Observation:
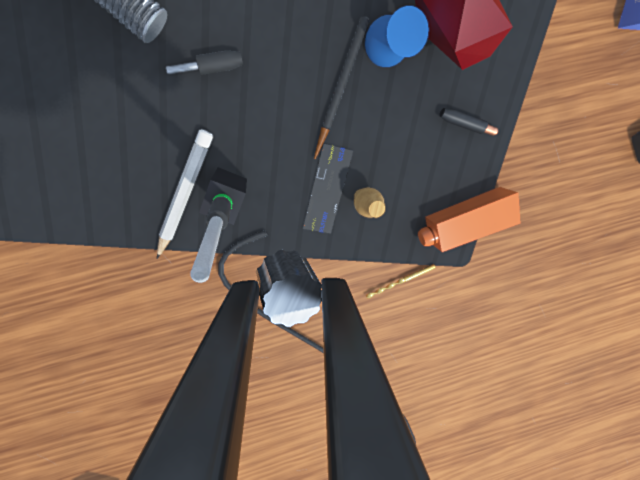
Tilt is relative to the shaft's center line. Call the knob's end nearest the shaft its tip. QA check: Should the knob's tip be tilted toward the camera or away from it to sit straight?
The tip should be tilted 3° away from the camera.
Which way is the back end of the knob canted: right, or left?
It's canted right.
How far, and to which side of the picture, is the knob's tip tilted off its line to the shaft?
8° to the left
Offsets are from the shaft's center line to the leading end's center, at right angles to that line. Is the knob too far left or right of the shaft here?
right
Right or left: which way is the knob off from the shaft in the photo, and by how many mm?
Right, 26 mm
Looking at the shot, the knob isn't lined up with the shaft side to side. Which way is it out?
Right
